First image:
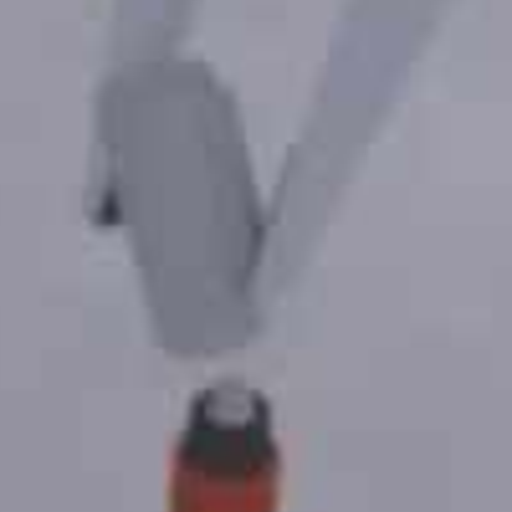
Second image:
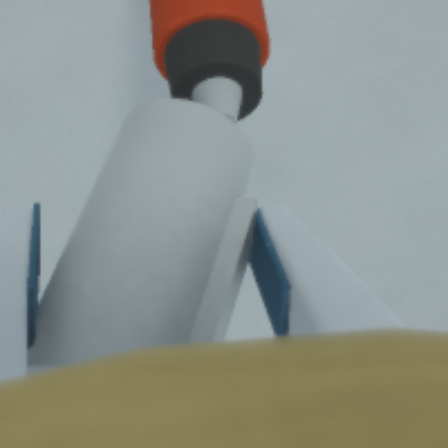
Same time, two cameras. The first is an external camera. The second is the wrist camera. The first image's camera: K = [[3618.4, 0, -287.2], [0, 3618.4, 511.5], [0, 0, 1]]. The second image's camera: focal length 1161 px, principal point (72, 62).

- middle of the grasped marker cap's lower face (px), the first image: (214, 331)
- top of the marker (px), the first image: (232, 383)
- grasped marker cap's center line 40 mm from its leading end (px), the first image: (155, 92)
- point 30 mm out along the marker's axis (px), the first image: (246, 223)
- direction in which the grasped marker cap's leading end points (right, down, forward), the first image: [0.28, 0.85, 0.44]
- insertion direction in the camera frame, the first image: [0.03, 0.75, 0.66]
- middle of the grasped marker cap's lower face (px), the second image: (186, 149)
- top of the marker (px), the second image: (220, 123)
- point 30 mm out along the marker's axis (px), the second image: (244, 312)
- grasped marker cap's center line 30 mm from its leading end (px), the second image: (114, 334)
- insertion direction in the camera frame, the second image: [0.00, -0.69, 0.72]
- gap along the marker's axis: 6 mm
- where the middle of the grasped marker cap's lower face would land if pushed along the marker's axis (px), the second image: (183, 114)
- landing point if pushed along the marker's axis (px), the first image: (211, 363)

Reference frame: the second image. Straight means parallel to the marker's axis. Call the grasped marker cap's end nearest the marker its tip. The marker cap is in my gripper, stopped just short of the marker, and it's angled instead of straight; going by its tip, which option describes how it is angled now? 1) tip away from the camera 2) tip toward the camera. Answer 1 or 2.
1

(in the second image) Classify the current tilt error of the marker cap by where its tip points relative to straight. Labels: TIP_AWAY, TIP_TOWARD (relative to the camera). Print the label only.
TIP_AWAY

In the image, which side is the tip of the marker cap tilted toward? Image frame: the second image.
Right

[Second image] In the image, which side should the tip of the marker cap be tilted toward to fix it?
Left

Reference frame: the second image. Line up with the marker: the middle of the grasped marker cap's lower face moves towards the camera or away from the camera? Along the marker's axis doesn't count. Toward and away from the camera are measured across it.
away

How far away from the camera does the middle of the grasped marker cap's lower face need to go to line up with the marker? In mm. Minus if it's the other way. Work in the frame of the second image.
3

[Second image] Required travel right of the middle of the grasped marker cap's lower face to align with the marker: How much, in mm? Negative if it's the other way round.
5

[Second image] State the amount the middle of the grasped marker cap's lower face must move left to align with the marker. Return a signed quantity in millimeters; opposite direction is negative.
-5
